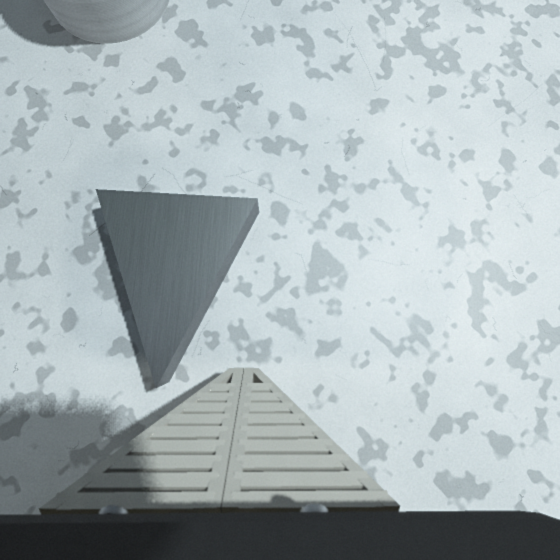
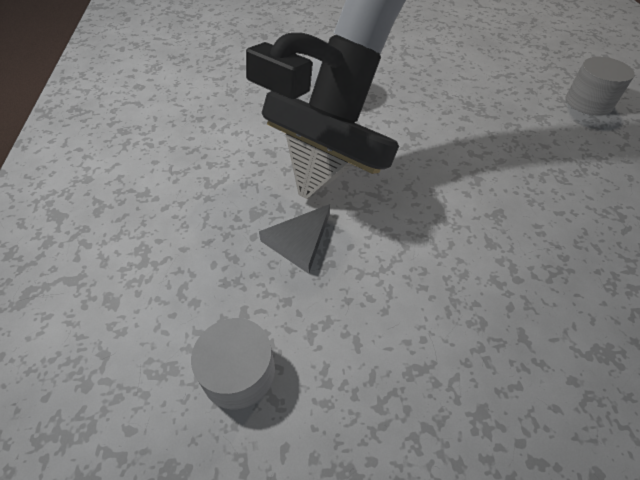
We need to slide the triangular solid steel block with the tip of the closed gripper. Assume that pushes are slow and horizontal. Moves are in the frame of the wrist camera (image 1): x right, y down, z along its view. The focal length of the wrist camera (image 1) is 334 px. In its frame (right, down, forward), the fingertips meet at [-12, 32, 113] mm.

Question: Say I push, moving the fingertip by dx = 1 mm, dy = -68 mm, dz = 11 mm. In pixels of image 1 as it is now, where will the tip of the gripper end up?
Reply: [250, 181]

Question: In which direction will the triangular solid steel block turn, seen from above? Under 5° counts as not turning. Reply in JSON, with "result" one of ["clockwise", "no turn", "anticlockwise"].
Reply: {"result": "anticlockwise"}

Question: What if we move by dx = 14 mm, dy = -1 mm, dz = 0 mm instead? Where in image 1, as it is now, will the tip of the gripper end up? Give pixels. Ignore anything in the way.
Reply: [286, 371]

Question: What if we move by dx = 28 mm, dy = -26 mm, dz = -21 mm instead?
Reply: [338, 302]
